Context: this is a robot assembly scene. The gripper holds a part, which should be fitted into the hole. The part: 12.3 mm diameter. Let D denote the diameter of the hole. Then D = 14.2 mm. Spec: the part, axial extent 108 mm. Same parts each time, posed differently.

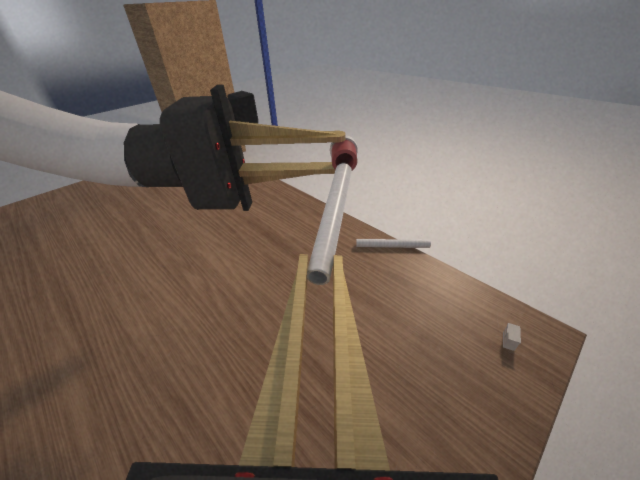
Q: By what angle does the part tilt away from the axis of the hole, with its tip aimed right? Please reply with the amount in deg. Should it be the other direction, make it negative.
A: 9

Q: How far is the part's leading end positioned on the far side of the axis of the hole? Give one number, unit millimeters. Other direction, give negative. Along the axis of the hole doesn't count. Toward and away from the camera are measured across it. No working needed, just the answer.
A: 3

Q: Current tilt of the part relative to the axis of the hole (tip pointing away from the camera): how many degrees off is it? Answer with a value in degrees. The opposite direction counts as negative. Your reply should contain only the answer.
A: 0
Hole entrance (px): [344, 161]
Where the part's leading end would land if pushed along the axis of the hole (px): [343, 165]
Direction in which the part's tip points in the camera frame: [0.18, -0.66, 0.73]
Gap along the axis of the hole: 8 mm

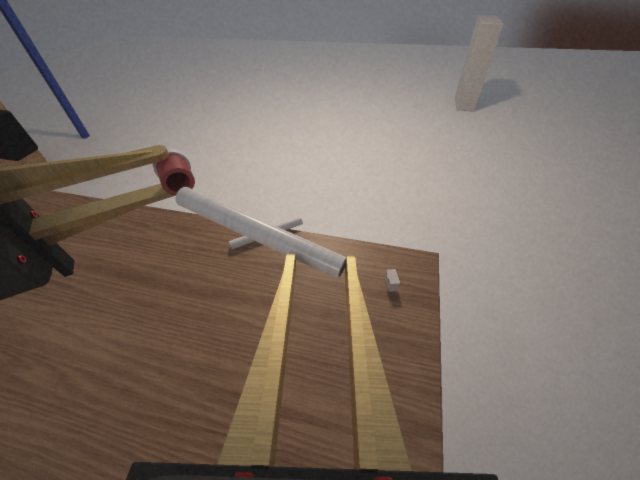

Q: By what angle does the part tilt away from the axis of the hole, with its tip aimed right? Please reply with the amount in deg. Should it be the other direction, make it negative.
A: -33

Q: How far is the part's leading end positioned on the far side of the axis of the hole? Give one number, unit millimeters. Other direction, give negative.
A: 2

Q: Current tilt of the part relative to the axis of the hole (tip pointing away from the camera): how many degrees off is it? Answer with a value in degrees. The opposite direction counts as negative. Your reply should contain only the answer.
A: -5
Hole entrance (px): [178, 182]
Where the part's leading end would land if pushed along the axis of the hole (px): [179, 184]
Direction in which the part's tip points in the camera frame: [-0.89, -0.39, 0.26]
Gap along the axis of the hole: 14 mm

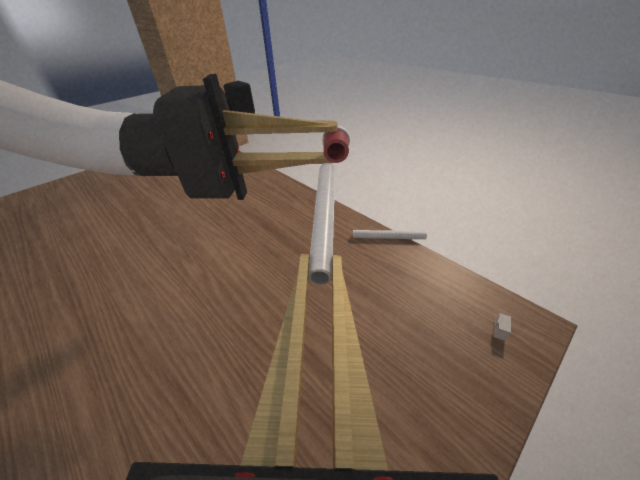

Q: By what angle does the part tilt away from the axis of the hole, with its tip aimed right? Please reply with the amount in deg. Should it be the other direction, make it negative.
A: 1

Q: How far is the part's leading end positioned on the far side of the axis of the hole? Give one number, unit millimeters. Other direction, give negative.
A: 8

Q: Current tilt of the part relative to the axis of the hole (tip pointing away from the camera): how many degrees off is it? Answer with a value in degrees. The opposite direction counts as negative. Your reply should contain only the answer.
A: 0
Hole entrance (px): [336, 151]
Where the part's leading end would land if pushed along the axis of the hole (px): [327, 161]
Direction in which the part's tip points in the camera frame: [0.05, -0.67, 0.74]
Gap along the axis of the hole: 15 mm

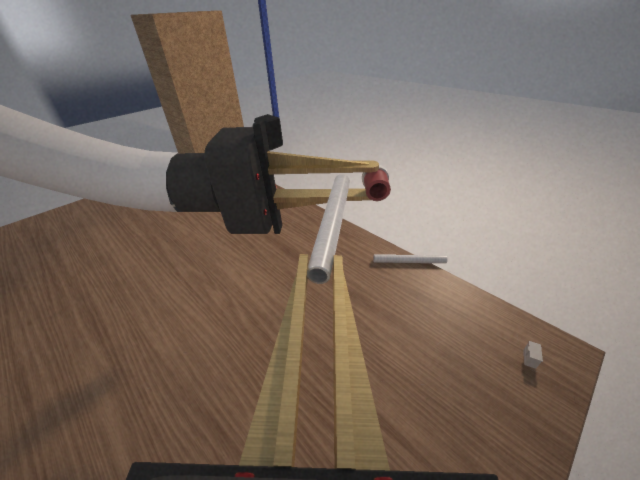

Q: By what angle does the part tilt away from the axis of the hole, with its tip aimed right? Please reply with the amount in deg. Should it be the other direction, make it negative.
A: 7

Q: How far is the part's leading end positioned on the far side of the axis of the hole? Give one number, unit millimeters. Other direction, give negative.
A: -16

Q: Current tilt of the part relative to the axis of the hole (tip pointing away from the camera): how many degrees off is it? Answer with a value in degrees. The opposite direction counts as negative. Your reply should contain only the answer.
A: 5
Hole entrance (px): [378, 190]
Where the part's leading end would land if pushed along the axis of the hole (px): [342, 179]
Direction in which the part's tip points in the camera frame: [0.17, -0.59, 0.79]
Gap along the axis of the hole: 3 mm

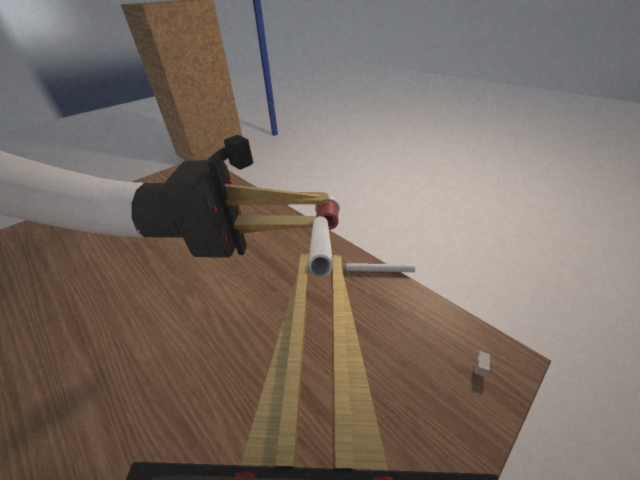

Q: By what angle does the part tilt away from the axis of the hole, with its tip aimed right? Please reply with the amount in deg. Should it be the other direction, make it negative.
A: -1

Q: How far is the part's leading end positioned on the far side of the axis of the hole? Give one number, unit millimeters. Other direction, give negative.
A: -6

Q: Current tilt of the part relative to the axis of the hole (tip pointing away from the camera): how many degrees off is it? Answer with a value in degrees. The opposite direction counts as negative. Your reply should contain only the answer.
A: 28
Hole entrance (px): [327, 221]
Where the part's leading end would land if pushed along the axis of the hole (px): [320, 216]
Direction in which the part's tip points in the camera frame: [0.00, -0.25, 0.97]
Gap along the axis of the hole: 10 mm

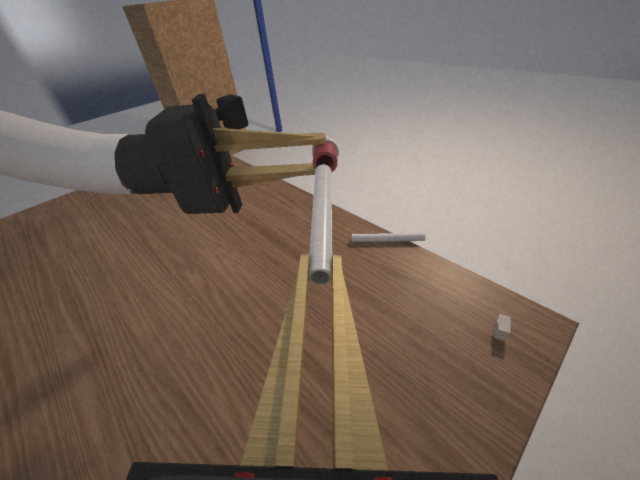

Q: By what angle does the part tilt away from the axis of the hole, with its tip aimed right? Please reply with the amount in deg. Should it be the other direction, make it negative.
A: 0

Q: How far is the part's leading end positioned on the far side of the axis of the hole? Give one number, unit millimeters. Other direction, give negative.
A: 1

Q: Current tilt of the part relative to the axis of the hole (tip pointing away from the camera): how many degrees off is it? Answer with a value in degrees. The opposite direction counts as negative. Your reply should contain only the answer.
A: 1
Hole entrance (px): [325, 163]
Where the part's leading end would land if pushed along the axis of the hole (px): [323, 164]
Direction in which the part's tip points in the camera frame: [0.02, -0.66, 0.75]
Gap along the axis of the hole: 12 mm

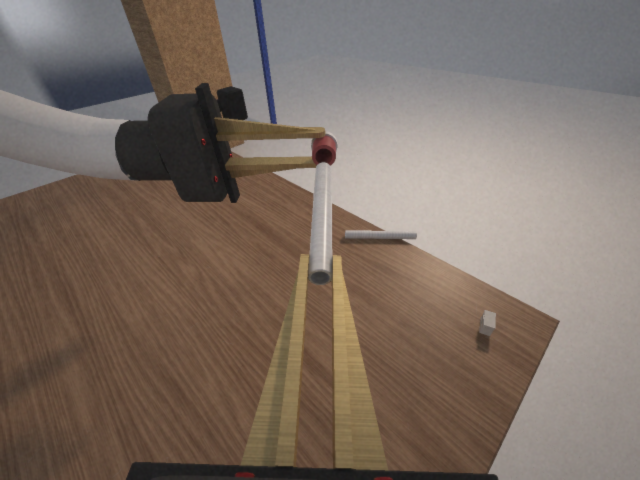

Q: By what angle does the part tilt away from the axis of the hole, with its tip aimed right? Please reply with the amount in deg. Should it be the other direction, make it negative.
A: 0

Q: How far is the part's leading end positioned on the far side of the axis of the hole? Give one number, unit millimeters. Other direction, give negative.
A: 0

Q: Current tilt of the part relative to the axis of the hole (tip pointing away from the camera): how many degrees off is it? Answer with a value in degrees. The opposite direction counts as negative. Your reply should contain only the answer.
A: 0
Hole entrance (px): [323, 156]
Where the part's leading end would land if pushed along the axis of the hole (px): [323, 156]
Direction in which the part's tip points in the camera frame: [0.02, -0.67, 0.74]
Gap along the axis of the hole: 22 mm

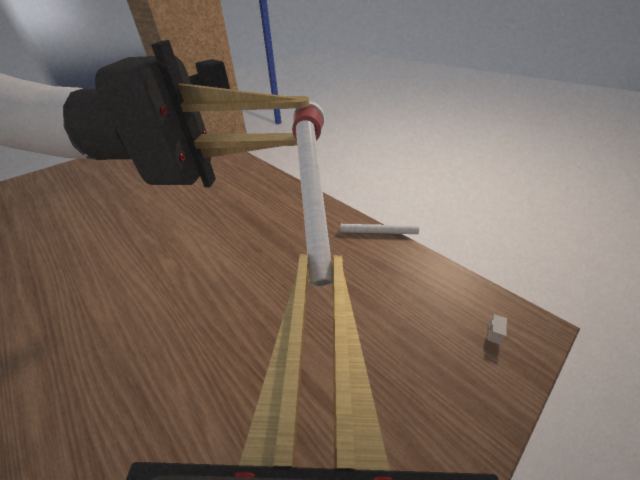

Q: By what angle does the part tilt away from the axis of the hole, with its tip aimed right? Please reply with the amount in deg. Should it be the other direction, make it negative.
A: -13

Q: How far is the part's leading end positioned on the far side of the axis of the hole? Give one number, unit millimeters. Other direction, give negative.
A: -4

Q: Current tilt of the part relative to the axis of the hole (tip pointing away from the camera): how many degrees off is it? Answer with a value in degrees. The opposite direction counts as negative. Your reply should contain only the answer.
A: -20
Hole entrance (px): [306, 130]
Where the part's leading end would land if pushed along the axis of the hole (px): [305, 124]
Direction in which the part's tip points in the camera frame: [-0.10, -0.90, 0.43]
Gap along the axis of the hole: 6 mm
